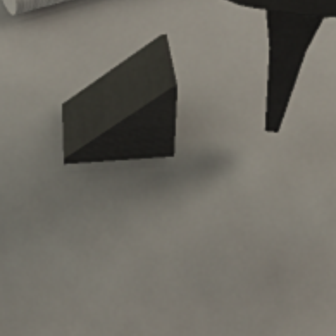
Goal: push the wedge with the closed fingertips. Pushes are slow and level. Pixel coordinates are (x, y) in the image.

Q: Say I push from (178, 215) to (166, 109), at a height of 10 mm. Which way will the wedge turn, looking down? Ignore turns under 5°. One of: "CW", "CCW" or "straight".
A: CCW

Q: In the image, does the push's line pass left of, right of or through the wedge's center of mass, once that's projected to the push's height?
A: Right of it

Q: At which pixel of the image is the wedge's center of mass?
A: (131, 108)
